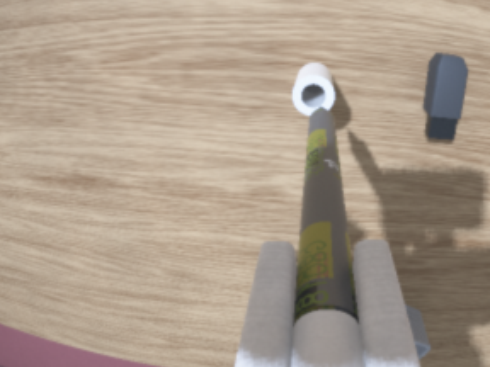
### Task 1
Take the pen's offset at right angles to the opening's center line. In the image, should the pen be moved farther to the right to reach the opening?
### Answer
No

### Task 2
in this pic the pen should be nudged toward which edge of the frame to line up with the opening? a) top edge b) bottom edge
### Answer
a

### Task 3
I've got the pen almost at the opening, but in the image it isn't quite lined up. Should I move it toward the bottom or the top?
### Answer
top

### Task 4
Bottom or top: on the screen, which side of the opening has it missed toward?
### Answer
bottom
